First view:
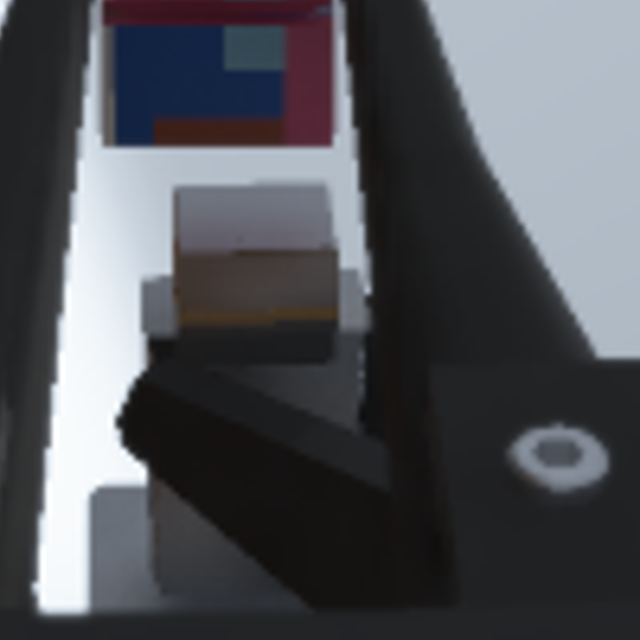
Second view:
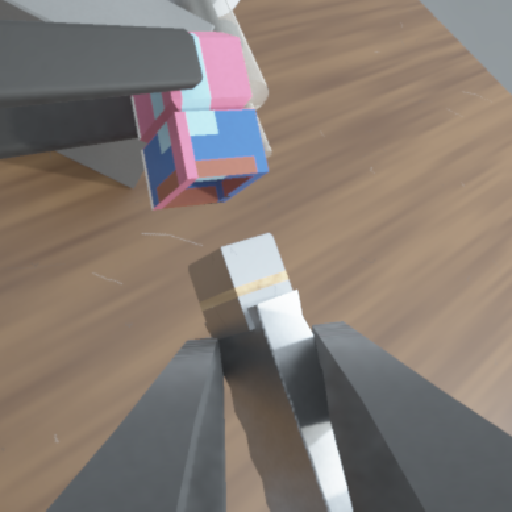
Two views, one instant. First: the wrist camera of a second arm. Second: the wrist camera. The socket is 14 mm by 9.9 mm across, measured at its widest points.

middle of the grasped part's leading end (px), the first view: x=254, y=216
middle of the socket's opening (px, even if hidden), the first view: x=217, y=106
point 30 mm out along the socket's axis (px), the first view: x=217, y=420
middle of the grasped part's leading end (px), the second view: x=227, y=249
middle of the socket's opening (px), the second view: x=207, y=191
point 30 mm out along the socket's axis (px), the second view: x=246, y=384
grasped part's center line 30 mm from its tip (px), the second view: x=296, y=443
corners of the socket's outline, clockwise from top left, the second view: x=164, y=206, x=194, y=181, x=254, y=175, x=219, y=200
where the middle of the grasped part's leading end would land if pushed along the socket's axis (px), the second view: x=214, y=186
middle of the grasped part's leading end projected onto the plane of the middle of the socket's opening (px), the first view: x=254, y=106
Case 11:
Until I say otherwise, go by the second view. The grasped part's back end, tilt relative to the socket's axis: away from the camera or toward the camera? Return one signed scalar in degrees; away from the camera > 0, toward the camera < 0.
3
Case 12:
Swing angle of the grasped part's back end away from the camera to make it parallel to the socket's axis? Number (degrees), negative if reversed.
-3
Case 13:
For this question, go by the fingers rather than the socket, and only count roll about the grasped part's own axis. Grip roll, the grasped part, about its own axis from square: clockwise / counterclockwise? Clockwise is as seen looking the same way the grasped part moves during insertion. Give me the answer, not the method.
clockwise
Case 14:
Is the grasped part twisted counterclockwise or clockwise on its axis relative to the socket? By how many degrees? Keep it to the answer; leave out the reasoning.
clockwise, 3°
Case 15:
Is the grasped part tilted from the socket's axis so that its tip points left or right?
left
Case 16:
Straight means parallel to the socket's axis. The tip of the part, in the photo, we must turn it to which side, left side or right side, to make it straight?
right
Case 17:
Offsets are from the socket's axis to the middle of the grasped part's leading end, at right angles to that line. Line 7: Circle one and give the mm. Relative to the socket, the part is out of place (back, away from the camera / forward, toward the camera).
Forward, toward the camera, 3 mm
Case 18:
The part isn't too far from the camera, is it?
No, it isn't.
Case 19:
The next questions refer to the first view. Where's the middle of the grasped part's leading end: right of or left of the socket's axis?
right
